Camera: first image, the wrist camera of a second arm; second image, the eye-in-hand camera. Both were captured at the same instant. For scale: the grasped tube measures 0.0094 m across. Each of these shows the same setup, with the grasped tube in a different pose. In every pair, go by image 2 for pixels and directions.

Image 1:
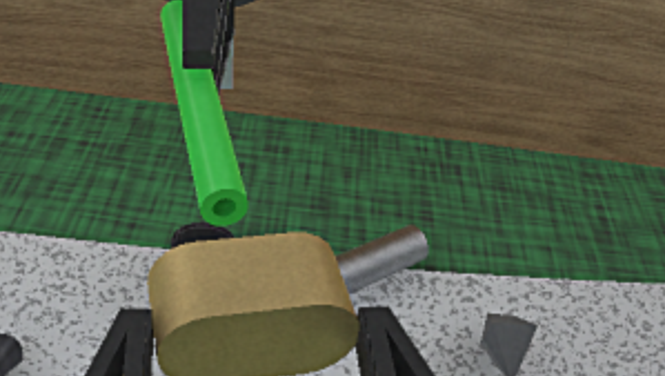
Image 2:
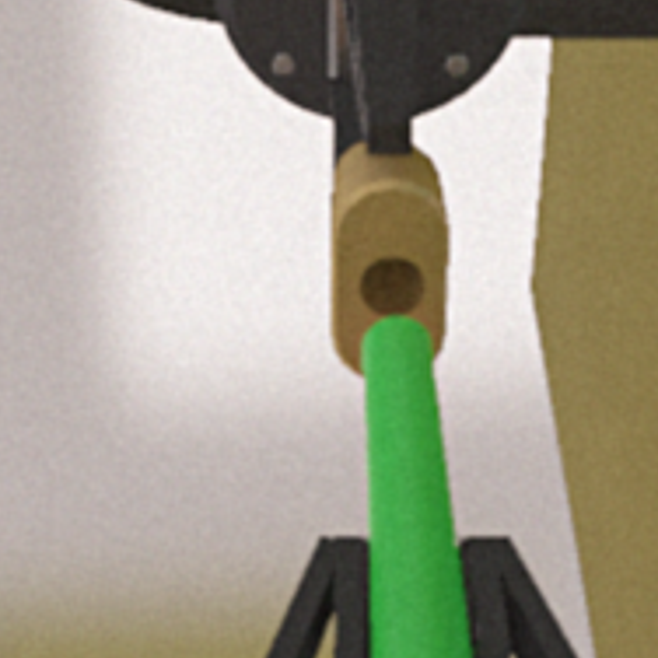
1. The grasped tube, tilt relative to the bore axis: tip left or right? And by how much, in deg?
0°
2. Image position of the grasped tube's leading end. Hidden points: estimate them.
(397, 347)

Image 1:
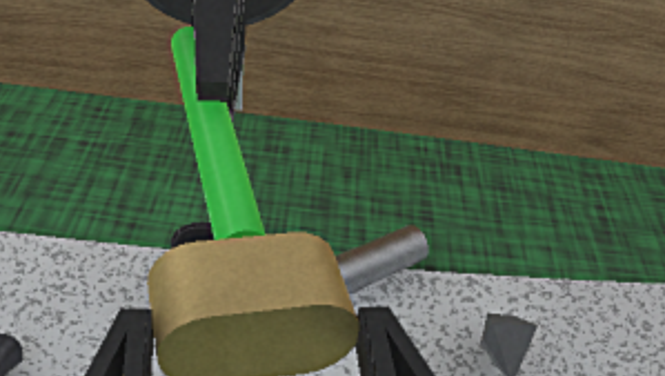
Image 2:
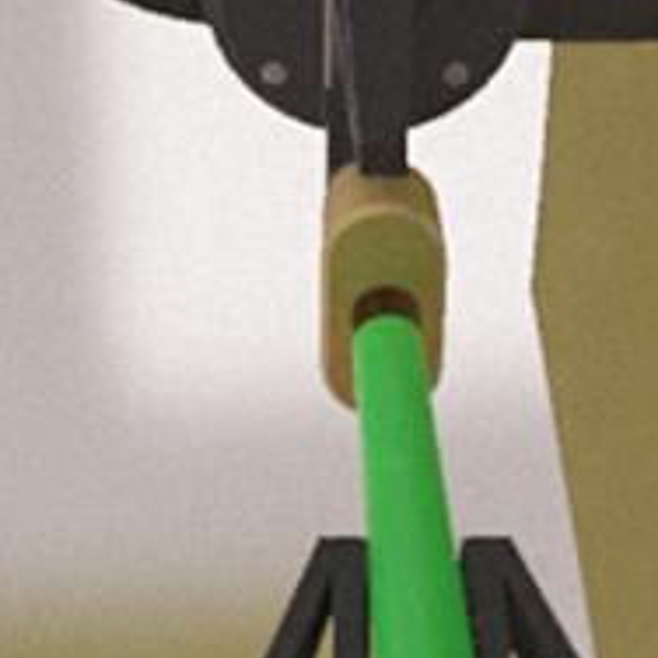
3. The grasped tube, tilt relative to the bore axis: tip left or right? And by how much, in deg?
1° left
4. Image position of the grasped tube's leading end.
(387, 347)

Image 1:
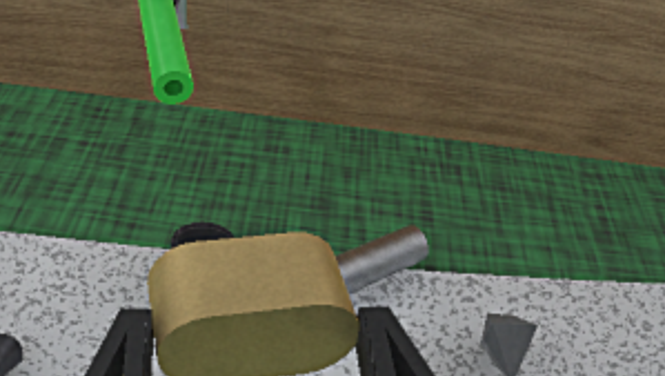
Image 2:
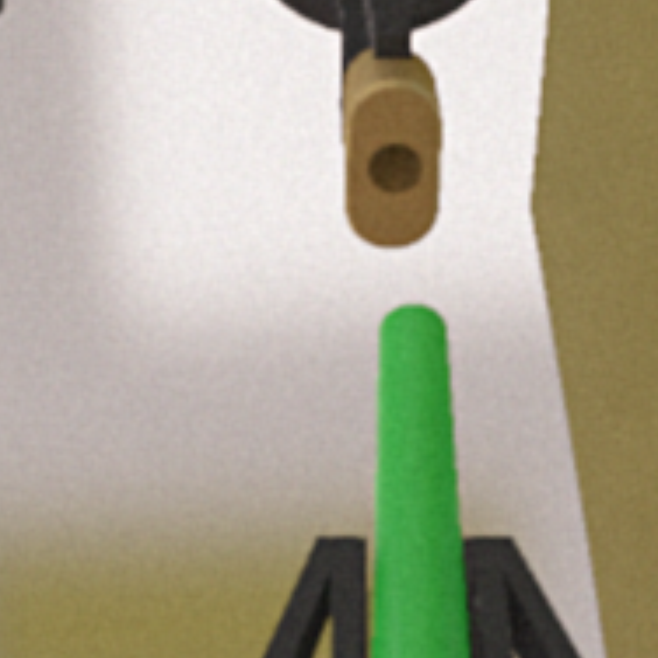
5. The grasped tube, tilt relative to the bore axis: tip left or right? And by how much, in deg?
2° right
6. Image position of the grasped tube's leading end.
(413, 332)

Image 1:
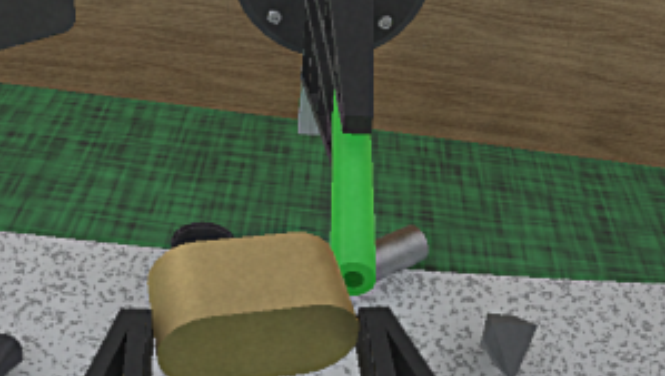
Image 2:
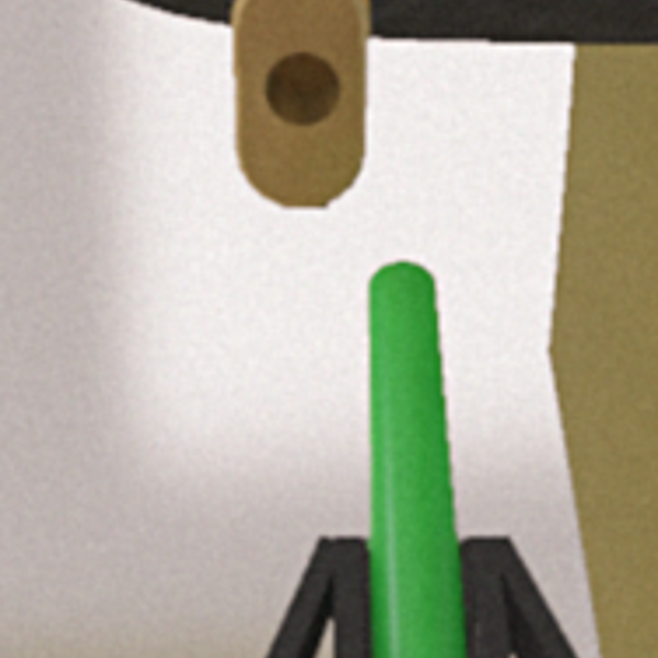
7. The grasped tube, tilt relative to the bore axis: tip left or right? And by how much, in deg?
1° left
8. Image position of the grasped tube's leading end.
(401, 287)

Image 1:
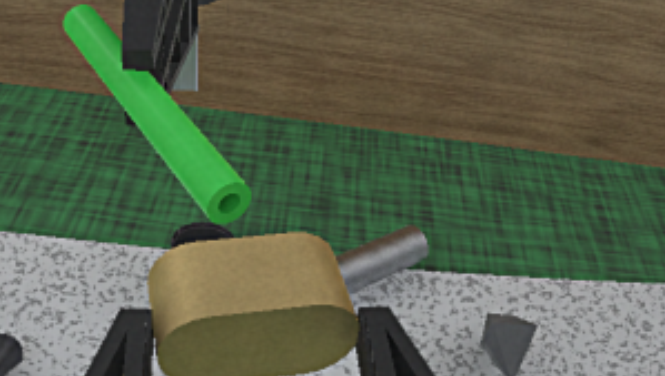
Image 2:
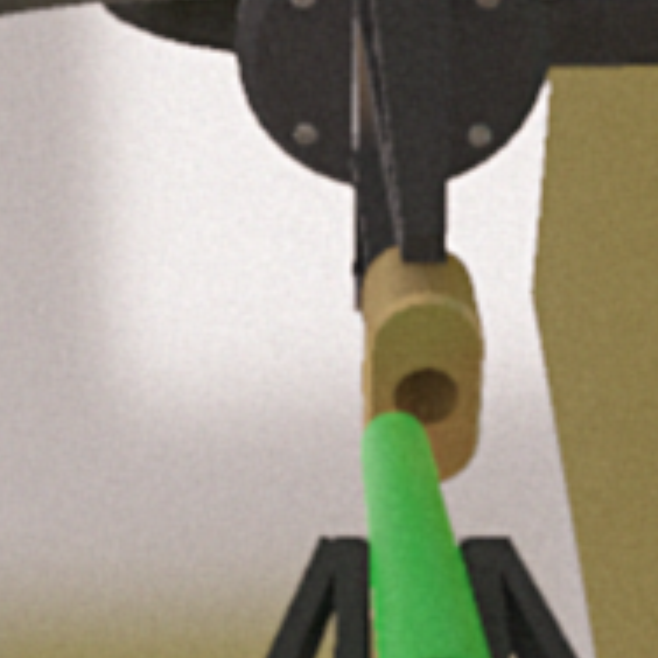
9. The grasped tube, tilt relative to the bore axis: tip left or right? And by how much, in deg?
2° left
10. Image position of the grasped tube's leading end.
(394, 445)

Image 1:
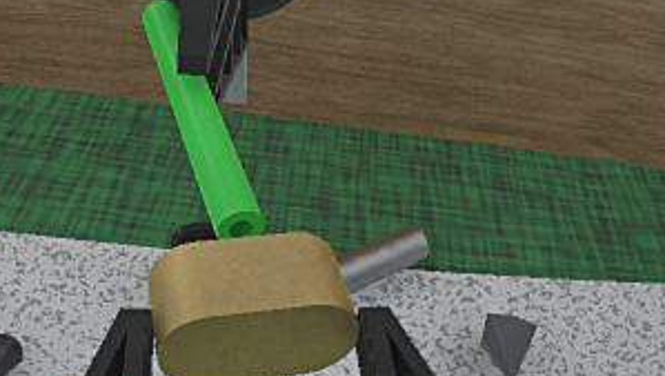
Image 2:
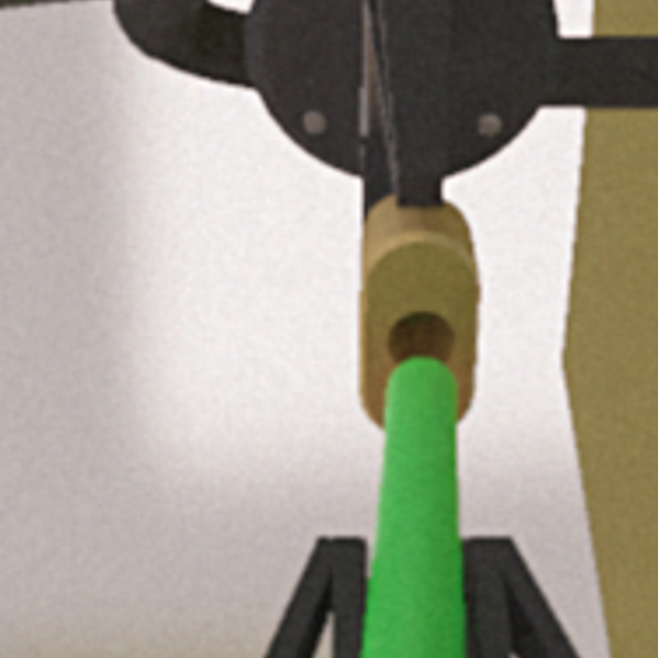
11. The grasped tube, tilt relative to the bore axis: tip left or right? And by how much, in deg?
2° right
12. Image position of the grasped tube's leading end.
(422, 390)
